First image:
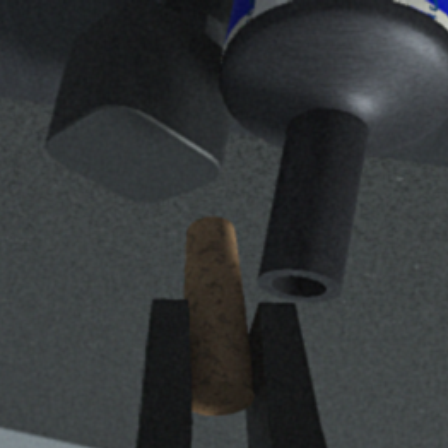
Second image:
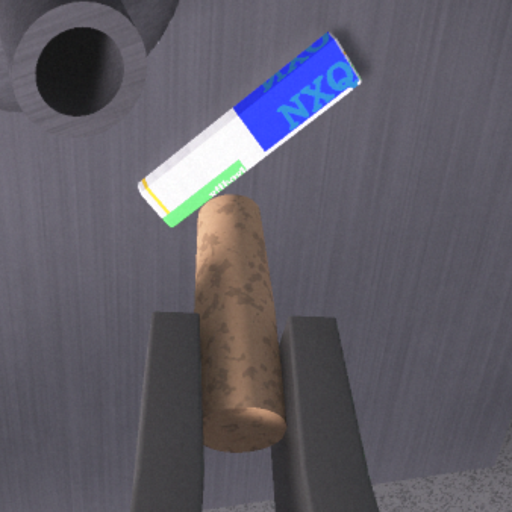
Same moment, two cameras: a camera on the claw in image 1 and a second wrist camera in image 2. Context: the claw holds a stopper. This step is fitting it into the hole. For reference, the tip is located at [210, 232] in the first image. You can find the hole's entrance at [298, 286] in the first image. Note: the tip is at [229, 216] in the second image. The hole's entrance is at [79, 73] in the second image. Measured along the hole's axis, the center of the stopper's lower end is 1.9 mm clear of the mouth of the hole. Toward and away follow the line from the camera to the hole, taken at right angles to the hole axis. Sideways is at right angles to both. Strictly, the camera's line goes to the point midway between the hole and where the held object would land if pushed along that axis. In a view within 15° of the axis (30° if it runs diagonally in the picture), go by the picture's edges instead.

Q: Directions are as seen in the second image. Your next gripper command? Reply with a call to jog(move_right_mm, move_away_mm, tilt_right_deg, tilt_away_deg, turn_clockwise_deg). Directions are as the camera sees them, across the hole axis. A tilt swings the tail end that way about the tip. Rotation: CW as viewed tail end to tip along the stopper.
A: jog(-10.8, -32.0, 17, -12, 0)
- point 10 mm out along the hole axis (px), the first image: [291, 326]
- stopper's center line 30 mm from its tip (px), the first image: [216, 354]
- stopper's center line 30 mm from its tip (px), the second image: [237, 373]
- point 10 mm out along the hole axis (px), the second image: [91, 102]
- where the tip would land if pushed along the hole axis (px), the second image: [225, 210]
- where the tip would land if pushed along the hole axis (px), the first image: [212, 224]
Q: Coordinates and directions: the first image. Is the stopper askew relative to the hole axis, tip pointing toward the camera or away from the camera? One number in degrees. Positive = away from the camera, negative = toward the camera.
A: 17
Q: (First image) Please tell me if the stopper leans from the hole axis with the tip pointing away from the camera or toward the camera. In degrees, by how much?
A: away, 17°
